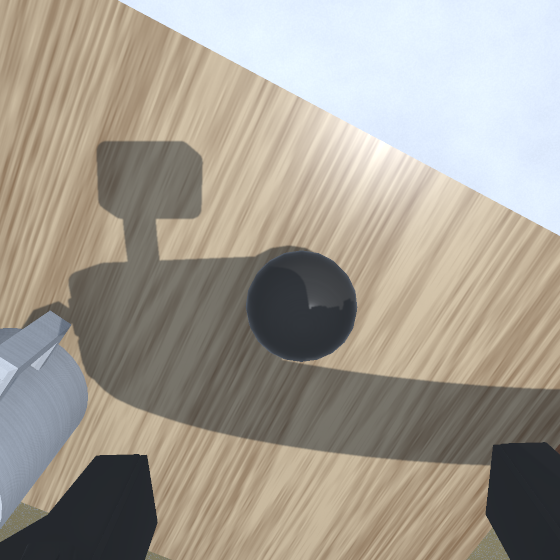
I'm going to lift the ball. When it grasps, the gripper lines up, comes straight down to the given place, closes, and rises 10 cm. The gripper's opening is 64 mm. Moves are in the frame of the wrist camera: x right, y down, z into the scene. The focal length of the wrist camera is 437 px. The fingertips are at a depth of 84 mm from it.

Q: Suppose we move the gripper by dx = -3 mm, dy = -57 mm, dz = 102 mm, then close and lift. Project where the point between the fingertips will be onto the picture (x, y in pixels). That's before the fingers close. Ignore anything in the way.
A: (291, 237)

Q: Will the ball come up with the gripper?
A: No

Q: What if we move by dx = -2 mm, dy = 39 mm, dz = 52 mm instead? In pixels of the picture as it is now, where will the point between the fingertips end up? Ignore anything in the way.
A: (296, 532)

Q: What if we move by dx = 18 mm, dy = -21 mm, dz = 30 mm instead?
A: (378, 349)

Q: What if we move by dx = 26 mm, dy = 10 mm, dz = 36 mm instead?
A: (401, 460)

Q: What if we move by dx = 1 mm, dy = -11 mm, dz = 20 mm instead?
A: (316, 398)

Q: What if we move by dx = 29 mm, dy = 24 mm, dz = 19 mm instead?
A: (437, 551)

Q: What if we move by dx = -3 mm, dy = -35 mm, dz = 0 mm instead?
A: (304, 301)

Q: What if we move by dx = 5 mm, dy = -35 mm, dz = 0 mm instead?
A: (343, 302)
